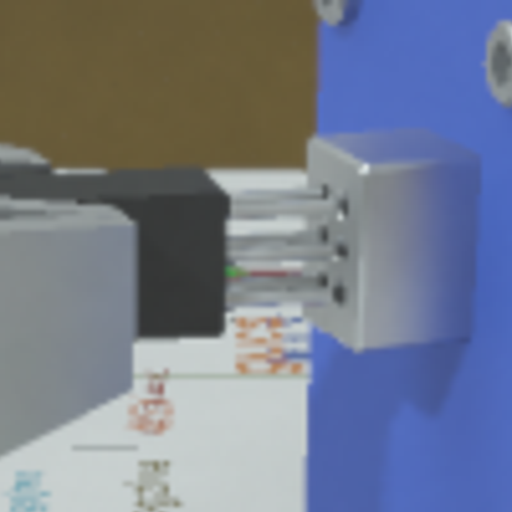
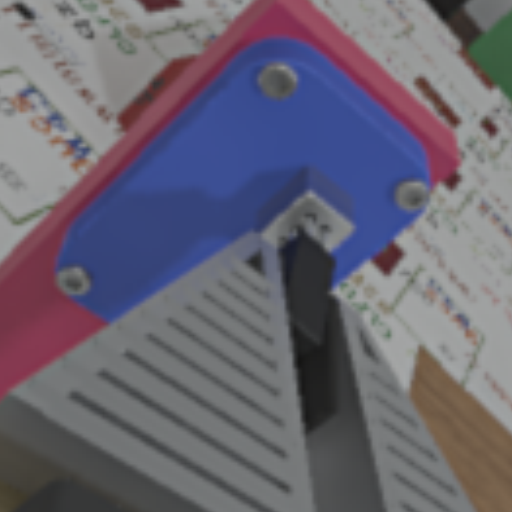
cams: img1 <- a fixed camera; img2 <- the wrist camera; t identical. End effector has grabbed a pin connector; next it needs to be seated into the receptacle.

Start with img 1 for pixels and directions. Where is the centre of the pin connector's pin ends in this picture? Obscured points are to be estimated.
(324, 244)
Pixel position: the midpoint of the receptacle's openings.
(331, 244)
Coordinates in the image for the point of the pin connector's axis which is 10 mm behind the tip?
(203, 251)
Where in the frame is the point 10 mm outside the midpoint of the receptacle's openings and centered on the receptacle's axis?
(215, 256)
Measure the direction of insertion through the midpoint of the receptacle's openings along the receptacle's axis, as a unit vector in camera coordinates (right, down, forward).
[0.94, -0.16, 0.30]
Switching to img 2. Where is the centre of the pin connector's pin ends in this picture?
(303, 237)
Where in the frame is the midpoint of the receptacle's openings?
(304, 236)
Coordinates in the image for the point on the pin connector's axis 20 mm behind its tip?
(288, 296)
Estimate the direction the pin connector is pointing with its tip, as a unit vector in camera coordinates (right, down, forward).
[0.02, -0.55, 0.84]
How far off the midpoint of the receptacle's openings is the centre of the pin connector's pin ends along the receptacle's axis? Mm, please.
0.5 mm
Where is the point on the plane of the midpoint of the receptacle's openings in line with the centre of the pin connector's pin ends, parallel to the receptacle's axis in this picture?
(303, 235)
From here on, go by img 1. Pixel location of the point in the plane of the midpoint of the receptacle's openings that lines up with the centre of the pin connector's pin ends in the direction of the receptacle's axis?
(330, 244)
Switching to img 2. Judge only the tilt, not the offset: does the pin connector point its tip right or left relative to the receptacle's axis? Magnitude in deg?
Right, 6°
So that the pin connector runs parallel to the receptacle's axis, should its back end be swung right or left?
Right
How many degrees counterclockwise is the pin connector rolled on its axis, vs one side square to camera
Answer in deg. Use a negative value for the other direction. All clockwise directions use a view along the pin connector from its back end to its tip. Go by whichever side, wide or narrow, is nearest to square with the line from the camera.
-32
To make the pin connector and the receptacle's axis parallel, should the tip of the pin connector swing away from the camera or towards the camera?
Towards
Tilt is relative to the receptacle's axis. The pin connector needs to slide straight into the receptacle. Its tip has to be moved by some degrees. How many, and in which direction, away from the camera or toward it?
5 degrees, toward the camera.
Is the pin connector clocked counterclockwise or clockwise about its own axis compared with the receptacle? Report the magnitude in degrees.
Clockwise, 1°
